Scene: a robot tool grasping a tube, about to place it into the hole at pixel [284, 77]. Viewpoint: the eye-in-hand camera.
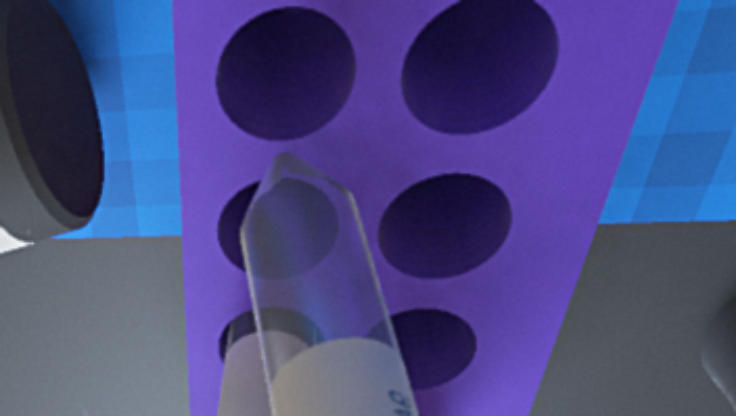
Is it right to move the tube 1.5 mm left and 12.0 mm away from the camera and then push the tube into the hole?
No. That move goes the wrong way. Tilt the tube's back end 12° left and 3° towards the camera, pivoting on its tip. Move the tube 1.5 mm left and 12.0 mm towards the camera. Then push it straight in.
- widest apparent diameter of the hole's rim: 145 px
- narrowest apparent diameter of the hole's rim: 130 px
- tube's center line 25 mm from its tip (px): (307, 265)
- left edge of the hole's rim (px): (215, 77)
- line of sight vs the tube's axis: 37°
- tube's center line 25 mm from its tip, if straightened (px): (272, 259)
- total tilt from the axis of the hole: 12°
